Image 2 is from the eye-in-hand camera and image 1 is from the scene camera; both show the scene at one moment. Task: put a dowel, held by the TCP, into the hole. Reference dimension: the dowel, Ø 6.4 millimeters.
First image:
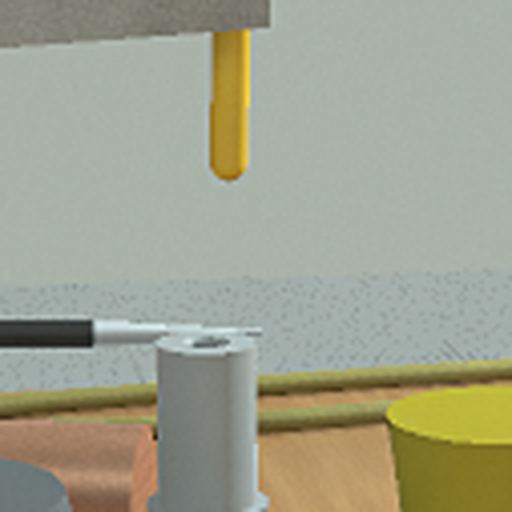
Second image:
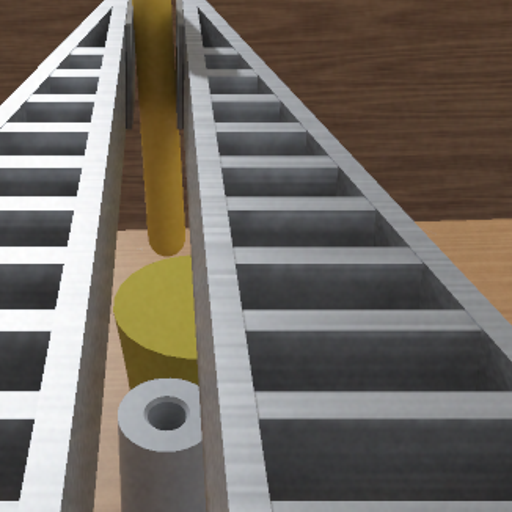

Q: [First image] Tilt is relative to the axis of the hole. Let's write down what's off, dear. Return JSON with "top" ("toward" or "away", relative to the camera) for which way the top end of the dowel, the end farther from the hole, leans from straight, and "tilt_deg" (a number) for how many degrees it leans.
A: {"top": "away", "tilt_deg": 2}

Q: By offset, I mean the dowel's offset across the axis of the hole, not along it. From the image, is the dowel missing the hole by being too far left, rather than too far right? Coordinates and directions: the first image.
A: No

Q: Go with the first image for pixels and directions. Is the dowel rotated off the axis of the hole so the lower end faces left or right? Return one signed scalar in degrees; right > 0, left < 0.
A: -2

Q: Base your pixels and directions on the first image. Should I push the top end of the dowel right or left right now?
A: Left
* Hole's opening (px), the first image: (206, 342)
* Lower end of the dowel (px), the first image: (228, 180)
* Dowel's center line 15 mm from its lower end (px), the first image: (230, 92)
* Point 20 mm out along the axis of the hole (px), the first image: (205, 228)
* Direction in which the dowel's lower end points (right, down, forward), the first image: [-0.04, 0.97, 0.23]
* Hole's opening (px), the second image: (166, 412)
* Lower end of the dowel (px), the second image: (167, 253)
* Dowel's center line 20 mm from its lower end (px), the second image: (160, 143)
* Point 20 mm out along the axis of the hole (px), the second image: (164, 310)
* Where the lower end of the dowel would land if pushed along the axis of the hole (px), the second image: (171, 396)
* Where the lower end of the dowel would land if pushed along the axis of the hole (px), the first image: (229, 342)
